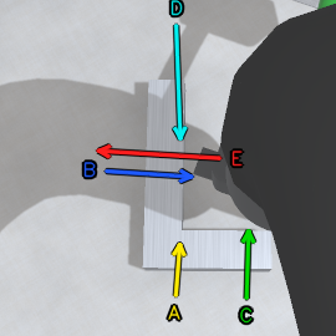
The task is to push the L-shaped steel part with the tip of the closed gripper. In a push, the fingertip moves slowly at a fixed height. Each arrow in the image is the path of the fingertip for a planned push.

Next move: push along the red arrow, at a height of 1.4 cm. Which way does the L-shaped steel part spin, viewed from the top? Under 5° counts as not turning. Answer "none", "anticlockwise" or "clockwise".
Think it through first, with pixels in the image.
The push goes from (219, 158) to (99, 150).
In the image, it goes mostly left.
The center of mass is at (184, 198).
The push's line passes above the center of mass.
Pushing left, above the center of mass, turns it counterclockwise.
Answer: anticlockwise
